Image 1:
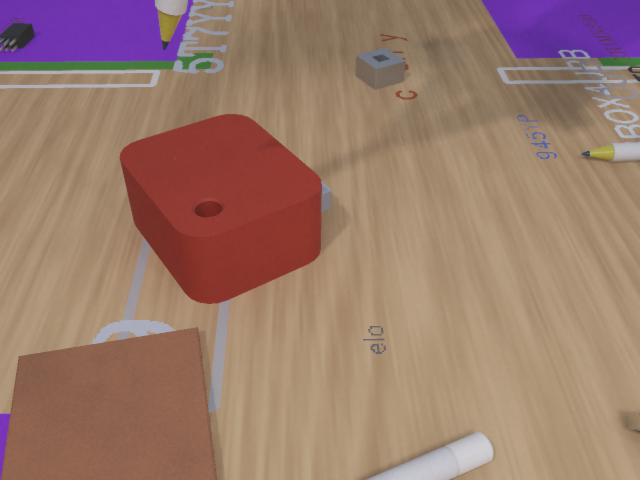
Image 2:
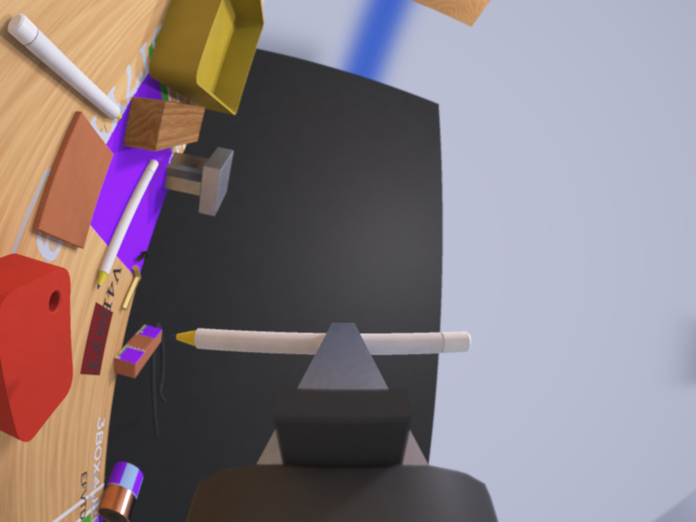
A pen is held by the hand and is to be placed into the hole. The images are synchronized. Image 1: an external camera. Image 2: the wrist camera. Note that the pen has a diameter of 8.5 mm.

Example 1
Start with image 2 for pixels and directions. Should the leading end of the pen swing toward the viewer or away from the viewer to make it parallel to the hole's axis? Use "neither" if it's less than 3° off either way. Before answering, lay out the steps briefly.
If it were straight, the pen would be seen about 78° from end-on
It's seen about 62° from end-on
Its back end leans 78 - 62 = 16° toward the viewer, so its leading end points away from the viewer
=> Toward
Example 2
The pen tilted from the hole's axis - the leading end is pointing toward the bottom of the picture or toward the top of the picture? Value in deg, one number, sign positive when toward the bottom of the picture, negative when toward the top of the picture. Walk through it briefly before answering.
Leading end at (170, 336)
50 mm back along its center line: (282, 342)
If it were straight, that would be at (281, 359)
The difference has a component of 15.4 px toward the top of the picture
At about 2.35 px/mm, that's 15.4 / 2.35 = 6.6 mm
Its back end leans asin(6.6 / 50) = 8° that way, so its leading end points toward the bottom of the picture
=> 8
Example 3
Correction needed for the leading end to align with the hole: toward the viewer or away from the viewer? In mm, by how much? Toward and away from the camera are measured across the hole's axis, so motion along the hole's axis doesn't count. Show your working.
Image 2: leading end at (170, 336), hole at (55, 302)
Image 1: leading end at (164, 49), hole at (208, 207)
Let g be the gap along the axis, d the offset away from image 2's camera, and s the offset downward in image 2
s ≈ 0.7 mm
In image 2 it looks 52.6 mm out along the axis: 0.86 g + 0.51 d = 52.6
In image 1 it looks -6.8 mm across the axis (right is positive): -1.0 d + 0.09 s = -6.8
Solving: g = 57.1 mm, d = 6.9 mm
=> 6.9 mm toward
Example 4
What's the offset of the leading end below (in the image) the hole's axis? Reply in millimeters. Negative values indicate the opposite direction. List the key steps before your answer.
Leading end at (170, 336), hole at (55, 302)
Gap along the axis ≈ 57.2 mm
Pushed straight in, it lands at (61, 305)
Its miss has a component of 1.6 px toward the bottom of the picture
Scale that way ≈ 2.19 px/mm
Offset = 1.6 / 2.19 = 0.7 mm
=> 0.7
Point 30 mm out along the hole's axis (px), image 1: (198, 131)
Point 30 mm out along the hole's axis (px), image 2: (110, 318)
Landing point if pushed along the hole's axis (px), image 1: (187, 207)
